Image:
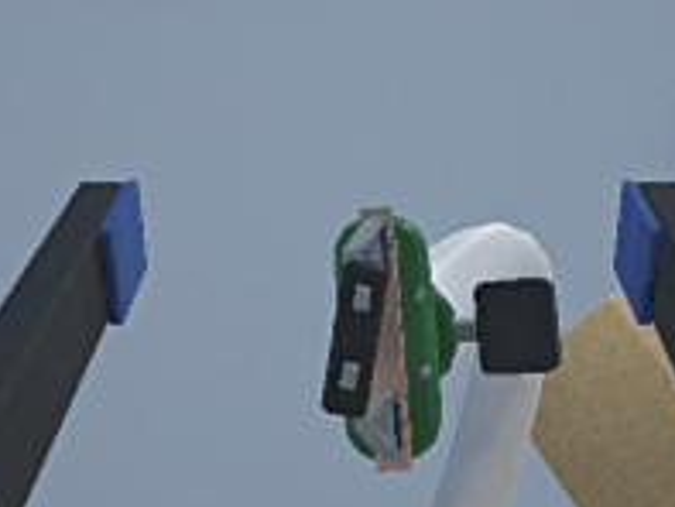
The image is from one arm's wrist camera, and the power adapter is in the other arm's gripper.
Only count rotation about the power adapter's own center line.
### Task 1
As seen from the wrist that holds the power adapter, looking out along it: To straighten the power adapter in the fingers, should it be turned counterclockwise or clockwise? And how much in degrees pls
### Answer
Clockwise, 13 degrees

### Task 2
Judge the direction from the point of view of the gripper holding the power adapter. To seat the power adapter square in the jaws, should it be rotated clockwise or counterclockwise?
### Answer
Clockwise
